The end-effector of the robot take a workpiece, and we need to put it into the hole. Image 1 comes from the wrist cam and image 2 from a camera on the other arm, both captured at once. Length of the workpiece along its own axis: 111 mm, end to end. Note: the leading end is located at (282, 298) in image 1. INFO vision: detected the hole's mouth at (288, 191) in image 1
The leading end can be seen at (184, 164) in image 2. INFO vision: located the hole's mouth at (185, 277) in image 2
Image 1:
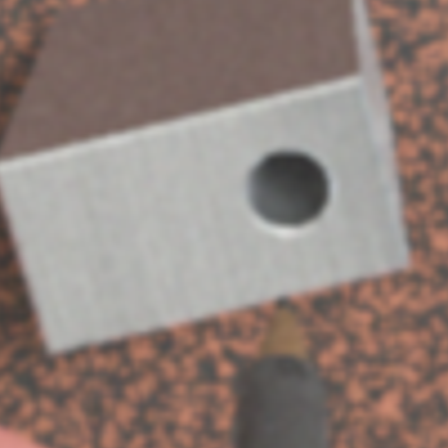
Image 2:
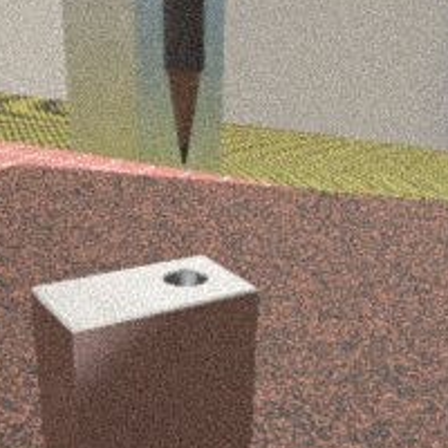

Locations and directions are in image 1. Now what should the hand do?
It's lined up and straight, so push it straight in.
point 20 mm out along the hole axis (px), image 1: (288, 277)
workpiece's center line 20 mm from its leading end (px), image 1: (280, 411)
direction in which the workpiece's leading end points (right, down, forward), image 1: [-0.05, -0.19, 0.98]
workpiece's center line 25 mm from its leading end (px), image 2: (183, 23)
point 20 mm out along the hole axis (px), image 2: (185, 181)
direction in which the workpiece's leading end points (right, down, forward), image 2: [-0.04, 0.91, 0.41]
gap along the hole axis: 23.4 mm
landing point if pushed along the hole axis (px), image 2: (183, 278)
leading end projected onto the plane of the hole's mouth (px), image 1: (284, 195)

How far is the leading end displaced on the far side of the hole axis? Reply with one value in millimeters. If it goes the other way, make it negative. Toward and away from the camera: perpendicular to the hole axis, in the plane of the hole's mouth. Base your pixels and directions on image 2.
-0.6
